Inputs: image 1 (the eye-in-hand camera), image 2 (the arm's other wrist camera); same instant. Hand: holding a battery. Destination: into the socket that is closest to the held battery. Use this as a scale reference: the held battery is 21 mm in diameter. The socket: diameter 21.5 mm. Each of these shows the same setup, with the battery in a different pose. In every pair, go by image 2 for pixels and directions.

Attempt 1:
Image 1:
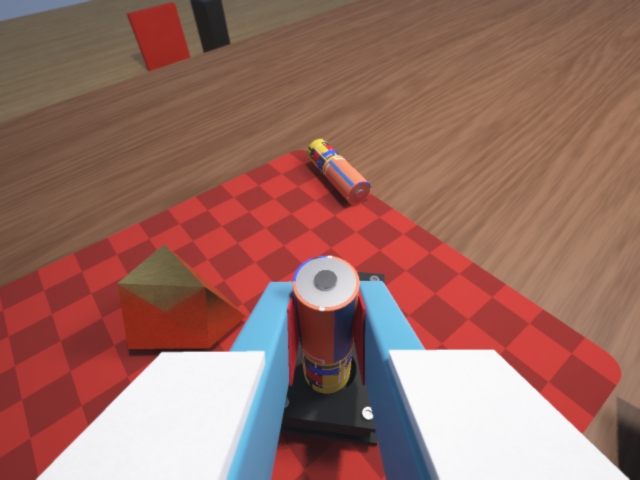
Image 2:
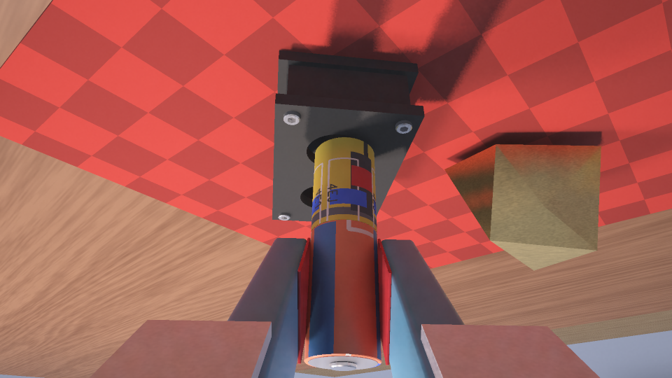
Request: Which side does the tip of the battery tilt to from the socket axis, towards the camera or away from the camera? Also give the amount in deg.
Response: 2° away
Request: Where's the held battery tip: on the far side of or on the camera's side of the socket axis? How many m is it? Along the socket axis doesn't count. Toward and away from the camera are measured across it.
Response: 0.002 m to the camera's side
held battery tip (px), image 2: (344, 155)

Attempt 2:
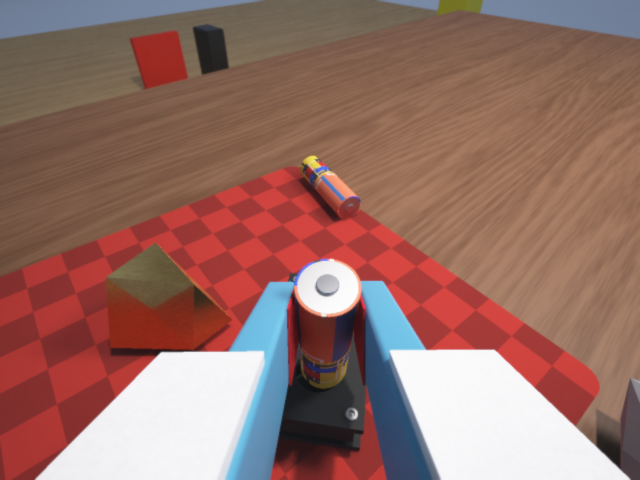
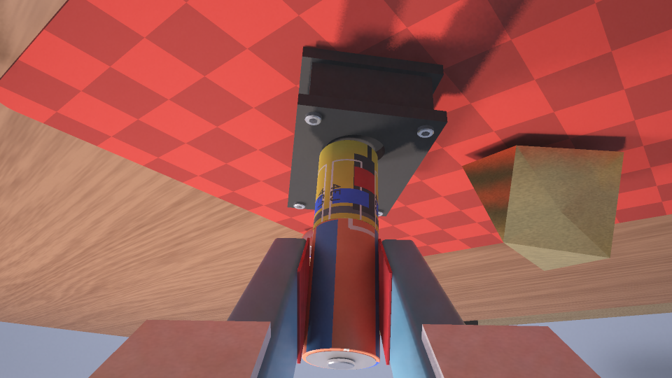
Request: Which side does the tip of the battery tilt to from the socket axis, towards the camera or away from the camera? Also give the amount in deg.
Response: 10° away
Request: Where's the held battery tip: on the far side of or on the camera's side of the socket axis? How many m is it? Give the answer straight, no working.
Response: 0.001 m to the far side
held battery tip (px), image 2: (348, 158)

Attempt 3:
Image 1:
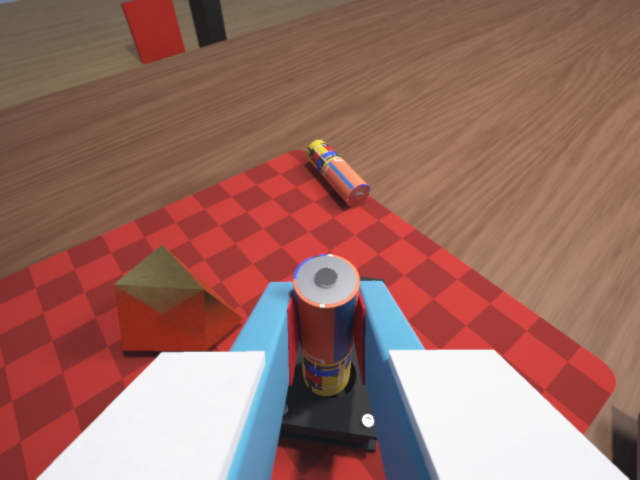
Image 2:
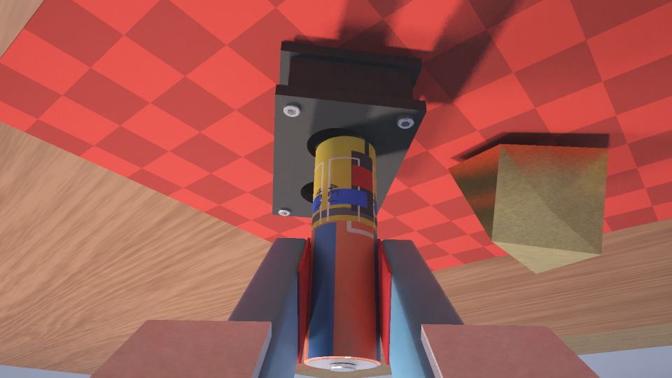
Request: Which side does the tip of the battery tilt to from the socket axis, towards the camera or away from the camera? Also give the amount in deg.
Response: 0°
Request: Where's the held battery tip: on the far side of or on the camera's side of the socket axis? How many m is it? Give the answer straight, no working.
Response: 0.001 m to the camera's side
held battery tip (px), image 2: (345, 153)

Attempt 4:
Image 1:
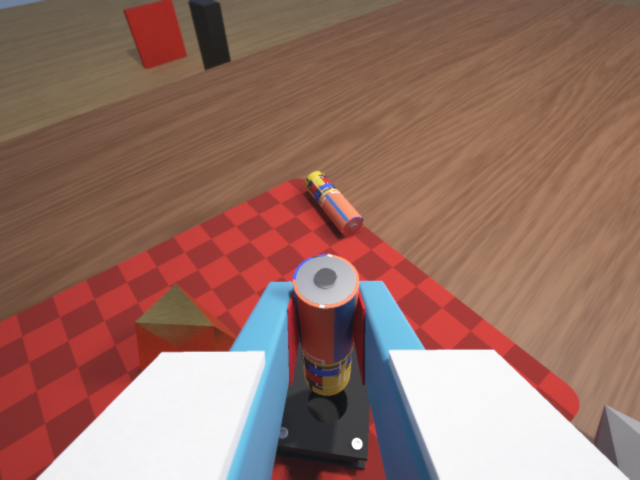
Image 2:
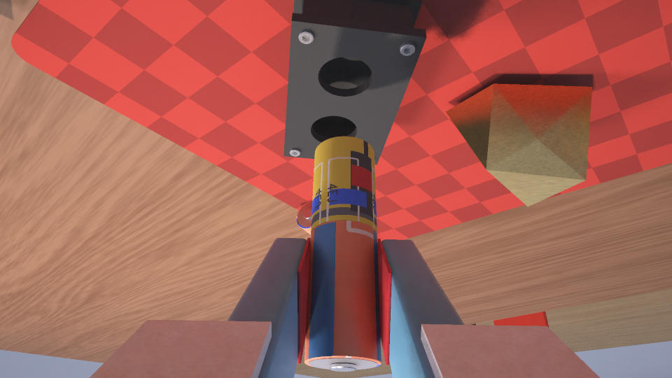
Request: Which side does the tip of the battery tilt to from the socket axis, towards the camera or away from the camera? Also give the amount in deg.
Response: 0°
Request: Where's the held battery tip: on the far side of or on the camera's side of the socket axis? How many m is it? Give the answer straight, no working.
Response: 0.000 m
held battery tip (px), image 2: (344, 153)
